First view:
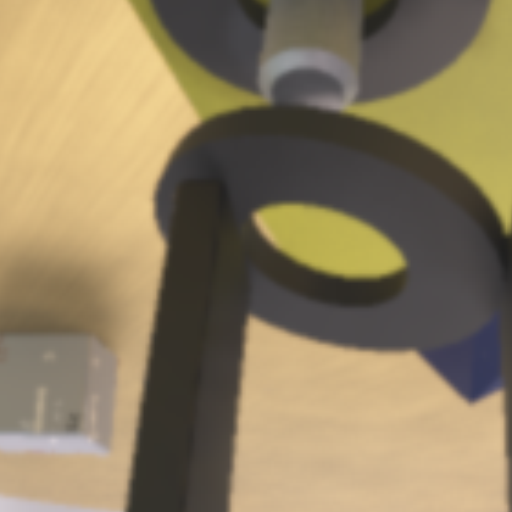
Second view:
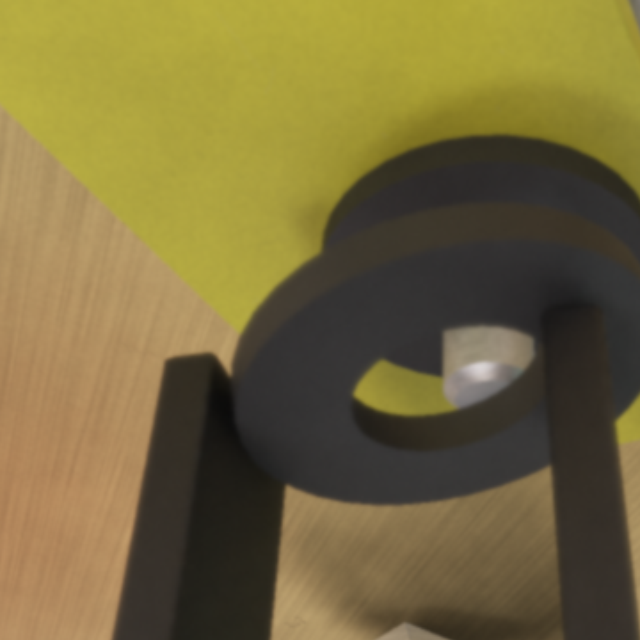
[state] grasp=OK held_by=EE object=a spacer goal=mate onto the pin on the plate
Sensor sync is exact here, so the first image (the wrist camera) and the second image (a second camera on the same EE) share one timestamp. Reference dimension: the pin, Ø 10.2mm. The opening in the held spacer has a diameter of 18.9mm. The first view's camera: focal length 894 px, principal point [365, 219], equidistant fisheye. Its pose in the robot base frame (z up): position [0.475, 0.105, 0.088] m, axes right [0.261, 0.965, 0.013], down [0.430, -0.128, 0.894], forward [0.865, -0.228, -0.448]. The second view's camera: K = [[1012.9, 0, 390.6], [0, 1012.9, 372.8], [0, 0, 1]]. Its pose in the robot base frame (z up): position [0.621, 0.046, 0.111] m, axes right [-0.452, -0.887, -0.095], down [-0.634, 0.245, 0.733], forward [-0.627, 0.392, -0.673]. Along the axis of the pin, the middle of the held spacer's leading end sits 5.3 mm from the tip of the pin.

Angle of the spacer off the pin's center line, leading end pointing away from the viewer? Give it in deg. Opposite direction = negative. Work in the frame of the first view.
0
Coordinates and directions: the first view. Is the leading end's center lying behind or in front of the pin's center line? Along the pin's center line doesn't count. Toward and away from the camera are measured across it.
behind
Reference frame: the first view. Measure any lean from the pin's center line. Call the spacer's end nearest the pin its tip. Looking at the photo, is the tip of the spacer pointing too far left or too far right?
It's pointing too far right.
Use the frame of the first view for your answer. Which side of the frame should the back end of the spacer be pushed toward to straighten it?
Right
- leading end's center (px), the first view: [333, 228]
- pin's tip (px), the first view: [307, 93]
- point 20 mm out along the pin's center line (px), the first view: [292, 261]
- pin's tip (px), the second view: [489, 399]
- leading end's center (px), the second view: [442, 356]
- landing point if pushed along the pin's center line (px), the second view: [442, 311]
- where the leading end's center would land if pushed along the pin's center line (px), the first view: [335, 189]
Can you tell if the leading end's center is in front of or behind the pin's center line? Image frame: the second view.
in front
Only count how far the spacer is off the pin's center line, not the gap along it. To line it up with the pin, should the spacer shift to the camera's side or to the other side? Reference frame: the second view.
the other side
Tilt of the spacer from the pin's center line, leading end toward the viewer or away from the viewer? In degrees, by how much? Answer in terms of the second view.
away, 1 degree
